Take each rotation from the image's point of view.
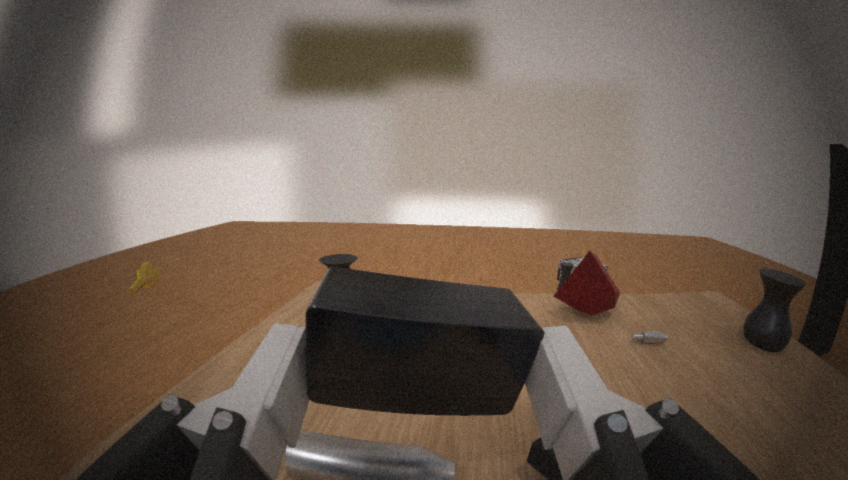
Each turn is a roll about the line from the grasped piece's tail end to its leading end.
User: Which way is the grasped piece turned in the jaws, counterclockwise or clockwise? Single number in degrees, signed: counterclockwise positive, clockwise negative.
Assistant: -9
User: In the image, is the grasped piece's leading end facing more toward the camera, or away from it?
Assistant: Away
